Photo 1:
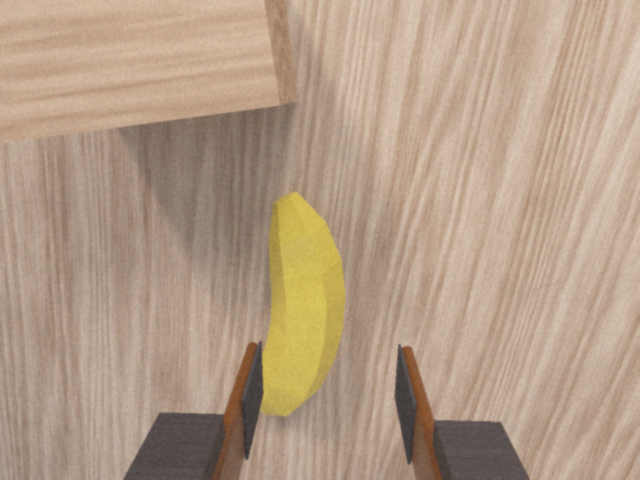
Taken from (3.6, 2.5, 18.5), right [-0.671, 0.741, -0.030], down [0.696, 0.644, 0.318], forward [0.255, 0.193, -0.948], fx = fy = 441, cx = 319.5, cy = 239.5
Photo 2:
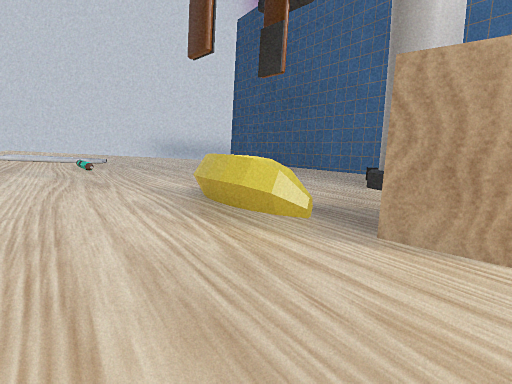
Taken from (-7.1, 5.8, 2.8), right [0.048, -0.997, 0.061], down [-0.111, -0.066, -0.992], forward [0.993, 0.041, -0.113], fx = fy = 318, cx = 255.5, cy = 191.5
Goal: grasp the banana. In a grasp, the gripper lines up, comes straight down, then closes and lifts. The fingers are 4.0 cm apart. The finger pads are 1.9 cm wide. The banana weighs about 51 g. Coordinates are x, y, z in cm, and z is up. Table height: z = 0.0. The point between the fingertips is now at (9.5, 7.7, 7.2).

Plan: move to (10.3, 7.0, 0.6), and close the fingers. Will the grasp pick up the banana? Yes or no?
Yes
